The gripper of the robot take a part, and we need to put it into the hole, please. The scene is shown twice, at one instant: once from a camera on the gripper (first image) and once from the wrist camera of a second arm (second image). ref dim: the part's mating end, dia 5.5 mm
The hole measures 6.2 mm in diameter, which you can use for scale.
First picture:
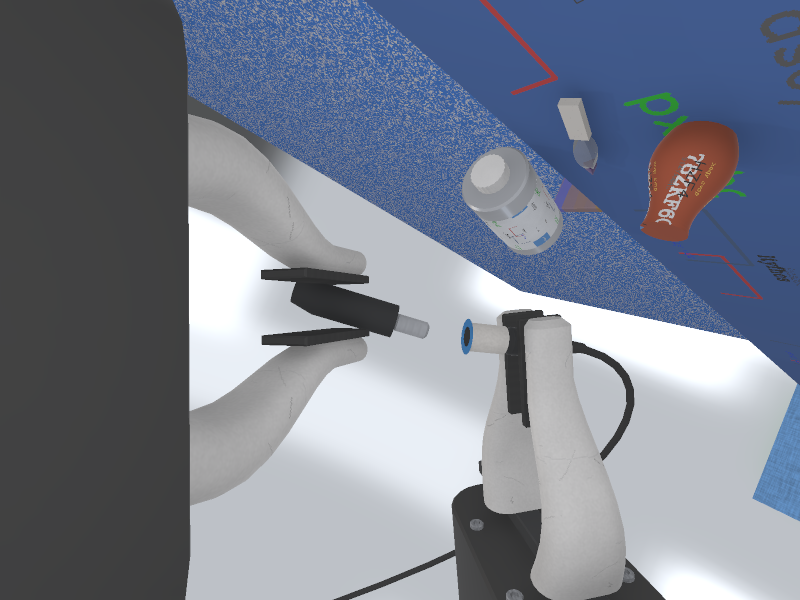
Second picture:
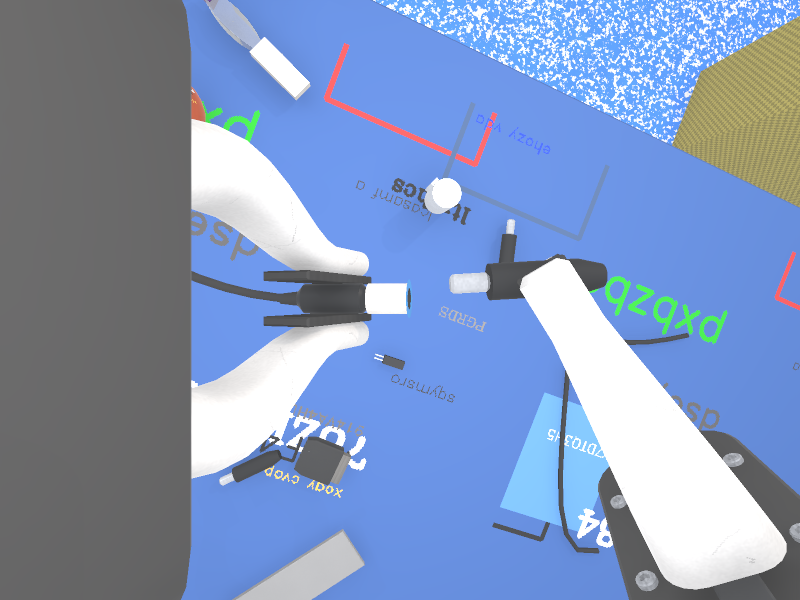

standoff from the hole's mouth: 11.8 mm
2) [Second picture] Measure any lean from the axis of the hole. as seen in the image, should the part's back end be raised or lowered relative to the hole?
it should be lowered.
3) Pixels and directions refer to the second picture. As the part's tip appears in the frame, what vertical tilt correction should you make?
Tip tilted up
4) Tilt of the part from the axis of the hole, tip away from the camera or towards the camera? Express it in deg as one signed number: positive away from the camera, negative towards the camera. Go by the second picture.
-10
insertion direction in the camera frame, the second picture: [-0.98, 0.00, 0.18]
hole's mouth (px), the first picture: [466, 336]
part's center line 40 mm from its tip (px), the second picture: [590, 275]
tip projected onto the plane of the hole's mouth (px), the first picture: [463, 334]
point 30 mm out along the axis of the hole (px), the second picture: [516, 298]
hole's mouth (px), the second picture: [409, 298]
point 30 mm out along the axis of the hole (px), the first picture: [371, 326]
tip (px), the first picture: [427, 331]
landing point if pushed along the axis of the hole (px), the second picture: [409, 284]
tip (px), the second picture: [450, 284]
